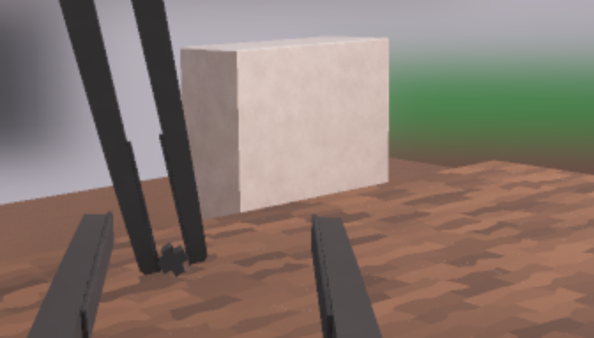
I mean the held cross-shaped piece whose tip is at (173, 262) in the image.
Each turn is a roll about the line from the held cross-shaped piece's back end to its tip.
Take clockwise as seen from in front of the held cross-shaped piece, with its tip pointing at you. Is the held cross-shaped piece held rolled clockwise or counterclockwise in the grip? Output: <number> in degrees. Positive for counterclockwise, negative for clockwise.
17.7
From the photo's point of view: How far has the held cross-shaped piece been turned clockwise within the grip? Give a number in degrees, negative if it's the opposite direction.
-17.7
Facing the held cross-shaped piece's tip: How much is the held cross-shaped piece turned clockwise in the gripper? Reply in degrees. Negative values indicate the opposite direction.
-17.7
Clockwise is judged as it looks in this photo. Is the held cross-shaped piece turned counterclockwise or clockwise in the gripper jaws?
Counterclockwise
